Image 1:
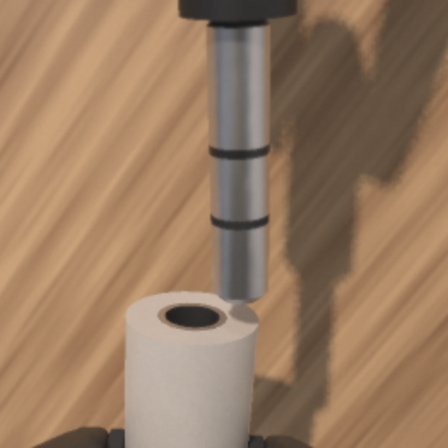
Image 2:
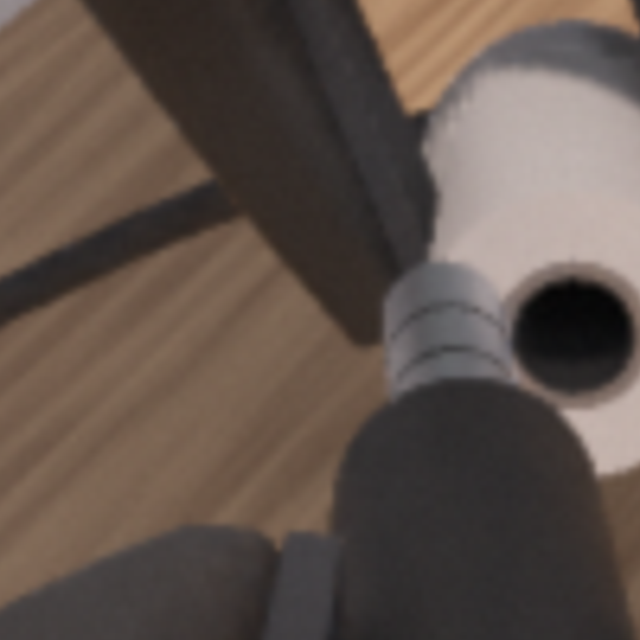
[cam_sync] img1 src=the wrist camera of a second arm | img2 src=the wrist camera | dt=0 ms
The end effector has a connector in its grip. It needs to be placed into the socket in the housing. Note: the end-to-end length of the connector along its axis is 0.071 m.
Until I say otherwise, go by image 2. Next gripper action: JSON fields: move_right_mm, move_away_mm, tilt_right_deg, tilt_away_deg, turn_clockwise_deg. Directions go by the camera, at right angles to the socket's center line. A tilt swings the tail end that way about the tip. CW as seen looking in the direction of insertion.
{"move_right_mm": 7.0, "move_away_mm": 2.5, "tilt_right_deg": -4, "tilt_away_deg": 3, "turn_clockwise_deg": 0}
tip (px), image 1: [240, 296]
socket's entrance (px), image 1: [192, 316]
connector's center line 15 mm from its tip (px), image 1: [239, 166]
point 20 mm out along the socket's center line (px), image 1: [200, 152]
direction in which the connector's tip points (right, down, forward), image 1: [0.03, 0.88, 0.47]
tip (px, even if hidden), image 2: [443, 314]
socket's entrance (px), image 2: [574, 336]
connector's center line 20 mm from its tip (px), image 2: [457, 433]
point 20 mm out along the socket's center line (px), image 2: [575, 471]
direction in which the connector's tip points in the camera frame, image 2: [-0.05, -0.24, 0.97]
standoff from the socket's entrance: 5.0 mm
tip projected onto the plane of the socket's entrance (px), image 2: [446, 285]
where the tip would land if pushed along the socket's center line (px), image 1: [237, 335]
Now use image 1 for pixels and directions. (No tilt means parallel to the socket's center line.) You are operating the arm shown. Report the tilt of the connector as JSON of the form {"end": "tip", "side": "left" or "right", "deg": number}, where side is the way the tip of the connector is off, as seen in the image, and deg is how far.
{"end": "tip", "side": "right", "deg": 5}
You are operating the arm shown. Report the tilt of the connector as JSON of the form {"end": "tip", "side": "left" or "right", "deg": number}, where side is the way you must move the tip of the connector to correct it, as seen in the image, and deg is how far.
{"end": "tip", "side": "left", "deg": 5}
